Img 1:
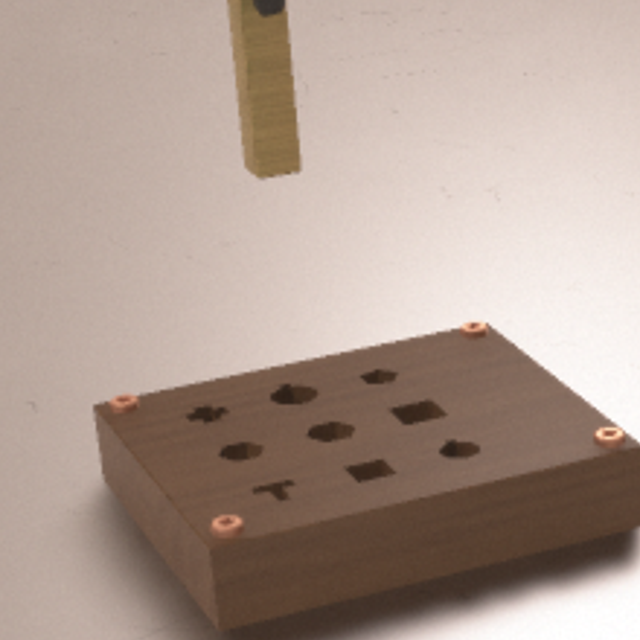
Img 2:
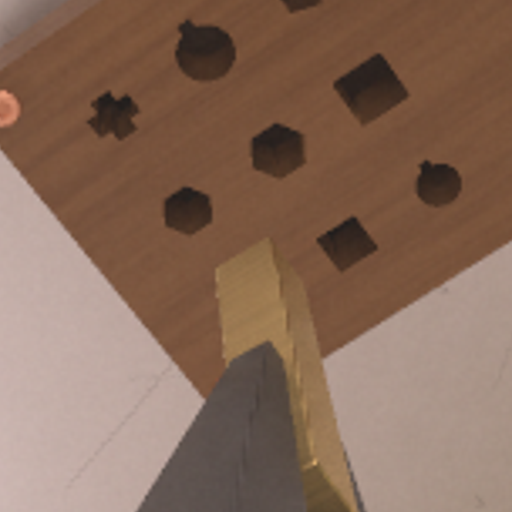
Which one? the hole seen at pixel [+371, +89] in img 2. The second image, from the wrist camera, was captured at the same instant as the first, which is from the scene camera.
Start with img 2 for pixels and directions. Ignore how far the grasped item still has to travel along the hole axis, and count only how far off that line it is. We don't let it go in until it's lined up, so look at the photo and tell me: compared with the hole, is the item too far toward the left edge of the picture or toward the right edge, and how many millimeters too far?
Toward the left edge, 25.2 mm
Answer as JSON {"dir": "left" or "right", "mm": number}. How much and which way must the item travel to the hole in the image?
{"dir": "right", "mm": 25.2}
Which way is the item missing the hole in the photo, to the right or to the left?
It's missing it to the left.
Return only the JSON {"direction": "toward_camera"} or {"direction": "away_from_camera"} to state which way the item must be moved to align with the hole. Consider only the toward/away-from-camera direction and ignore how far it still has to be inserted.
{"direction": "toward_camera"}
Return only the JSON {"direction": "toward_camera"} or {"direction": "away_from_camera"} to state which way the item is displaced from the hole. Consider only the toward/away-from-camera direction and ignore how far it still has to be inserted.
{"direction": "away_from_camera"}
